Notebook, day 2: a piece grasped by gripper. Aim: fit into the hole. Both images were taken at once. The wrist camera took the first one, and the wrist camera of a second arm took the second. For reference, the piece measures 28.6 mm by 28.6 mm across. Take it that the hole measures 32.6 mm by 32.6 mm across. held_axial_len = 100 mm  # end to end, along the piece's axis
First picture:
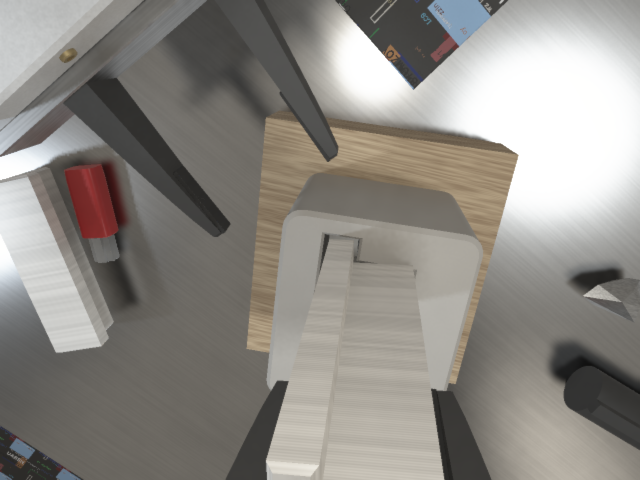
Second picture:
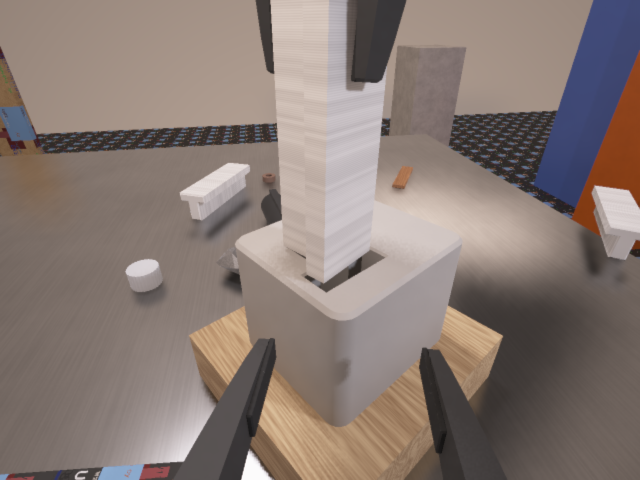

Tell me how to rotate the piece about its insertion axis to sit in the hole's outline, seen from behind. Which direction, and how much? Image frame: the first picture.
Clockwise, 7 degrees
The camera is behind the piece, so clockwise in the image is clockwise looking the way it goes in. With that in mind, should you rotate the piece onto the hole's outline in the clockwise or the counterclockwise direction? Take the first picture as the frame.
Rotate it in the clockwise direction.
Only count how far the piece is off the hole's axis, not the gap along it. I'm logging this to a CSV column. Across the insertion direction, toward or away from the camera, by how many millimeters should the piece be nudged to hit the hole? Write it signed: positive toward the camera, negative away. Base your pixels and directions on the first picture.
-3.0
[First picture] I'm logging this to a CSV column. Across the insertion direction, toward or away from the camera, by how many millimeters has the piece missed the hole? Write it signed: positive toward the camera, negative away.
3.0
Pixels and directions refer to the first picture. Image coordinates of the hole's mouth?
[363, 284]
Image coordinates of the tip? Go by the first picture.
[370, 277]
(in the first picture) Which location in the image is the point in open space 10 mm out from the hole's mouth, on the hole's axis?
[363, 297]
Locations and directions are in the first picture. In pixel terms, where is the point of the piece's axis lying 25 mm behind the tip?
[368, 312]
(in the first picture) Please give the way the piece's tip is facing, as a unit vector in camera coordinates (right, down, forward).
[0.11, -0.36, 0.93]
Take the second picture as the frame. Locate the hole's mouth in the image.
[328, 254]
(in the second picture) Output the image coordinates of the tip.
[319, 254]
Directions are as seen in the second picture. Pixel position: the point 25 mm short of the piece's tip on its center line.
[319, 197]
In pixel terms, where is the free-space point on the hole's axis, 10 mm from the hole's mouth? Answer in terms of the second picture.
[328, 232]
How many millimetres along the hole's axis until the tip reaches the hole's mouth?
0.4 mm
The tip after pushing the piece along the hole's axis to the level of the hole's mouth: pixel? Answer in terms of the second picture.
[319, 255]
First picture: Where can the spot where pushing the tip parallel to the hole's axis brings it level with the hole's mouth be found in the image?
[370, 277]
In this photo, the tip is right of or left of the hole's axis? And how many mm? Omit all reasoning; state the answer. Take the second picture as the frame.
3.6 mm left
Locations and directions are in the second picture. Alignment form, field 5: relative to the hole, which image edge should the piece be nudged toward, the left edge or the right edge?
Right edge
